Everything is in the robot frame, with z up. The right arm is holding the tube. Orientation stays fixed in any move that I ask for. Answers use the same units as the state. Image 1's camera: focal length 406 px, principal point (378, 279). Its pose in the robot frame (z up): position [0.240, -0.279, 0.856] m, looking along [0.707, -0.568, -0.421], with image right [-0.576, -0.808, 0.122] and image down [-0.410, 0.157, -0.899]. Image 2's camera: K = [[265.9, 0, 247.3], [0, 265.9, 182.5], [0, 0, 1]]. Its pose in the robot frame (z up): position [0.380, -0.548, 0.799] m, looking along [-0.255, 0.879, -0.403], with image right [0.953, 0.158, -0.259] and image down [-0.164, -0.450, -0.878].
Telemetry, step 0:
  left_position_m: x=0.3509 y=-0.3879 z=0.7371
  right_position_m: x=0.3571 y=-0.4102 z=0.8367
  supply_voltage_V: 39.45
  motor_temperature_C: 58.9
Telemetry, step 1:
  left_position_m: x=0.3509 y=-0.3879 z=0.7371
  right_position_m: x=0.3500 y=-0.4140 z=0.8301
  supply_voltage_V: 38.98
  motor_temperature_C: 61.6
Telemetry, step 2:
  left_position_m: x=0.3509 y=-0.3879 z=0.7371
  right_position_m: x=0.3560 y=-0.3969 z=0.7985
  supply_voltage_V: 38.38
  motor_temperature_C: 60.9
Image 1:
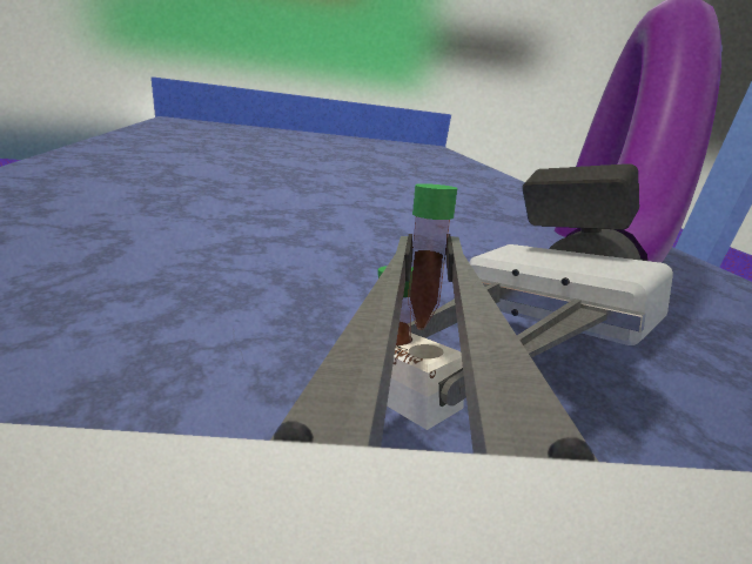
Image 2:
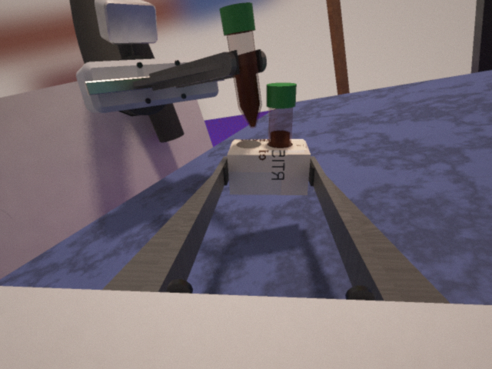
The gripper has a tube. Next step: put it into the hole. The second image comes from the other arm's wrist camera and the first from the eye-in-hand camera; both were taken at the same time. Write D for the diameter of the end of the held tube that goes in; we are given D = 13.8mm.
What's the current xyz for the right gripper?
x=0.3560 y=-0.3969 z=0.7985
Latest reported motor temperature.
60.9 C
